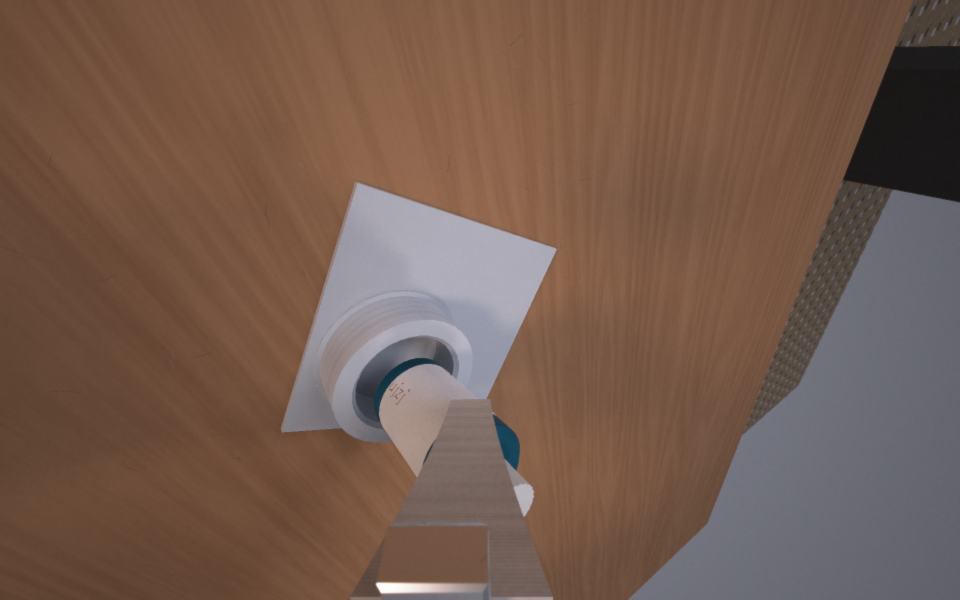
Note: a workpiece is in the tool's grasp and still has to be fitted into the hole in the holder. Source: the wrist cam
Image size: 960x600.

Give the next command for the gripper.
Swing the workpiece's back end 6 deg left and 6 deg farther from the camera, pivoting on its leading end. Then guide it straight in.
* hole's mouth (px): (409, 384)
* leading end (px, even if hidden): (409, 391)
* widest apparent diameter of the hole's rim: 108 px
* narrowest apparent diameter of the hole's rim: 73 px
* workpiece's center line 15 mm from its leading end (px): (429, 413)
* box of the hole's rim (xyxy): [356, 339, 455, 425]
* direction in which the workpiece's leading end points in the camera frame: [-0.56, -0.31, 0.76]
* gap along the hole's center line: 1.9 mm
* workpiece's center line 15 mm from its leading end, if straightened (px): (427, 419)
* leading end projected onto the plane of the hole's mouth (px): (407, 387)
